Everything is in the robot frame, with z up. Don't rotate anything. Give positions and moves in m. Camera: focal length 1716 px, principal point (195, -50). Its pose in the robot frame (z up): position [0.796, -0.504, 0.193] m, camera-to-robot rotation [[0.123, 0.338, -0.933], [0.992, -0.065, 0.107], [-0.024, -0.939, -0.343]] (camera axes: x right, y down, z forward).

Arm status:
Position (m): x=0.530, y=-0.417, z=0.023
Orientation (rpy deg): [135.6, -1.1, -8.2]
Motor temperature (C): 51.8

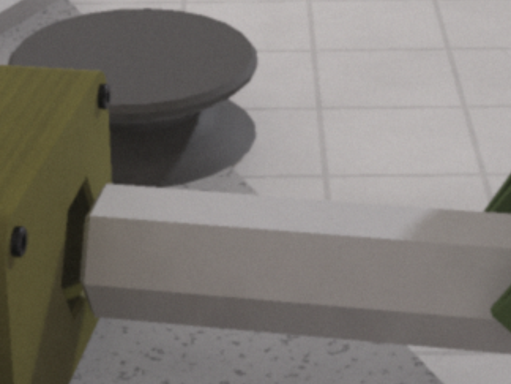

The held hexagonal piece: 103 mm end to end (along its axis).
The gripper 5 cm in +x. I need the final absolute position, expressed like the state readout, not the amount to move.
x=0.580, y=-0.417, z=0.023

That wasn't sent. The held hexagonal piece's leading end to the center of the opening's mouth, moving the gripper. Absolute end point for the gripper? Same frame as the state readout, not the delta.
x=0.529, y=-0.420, z=0.023
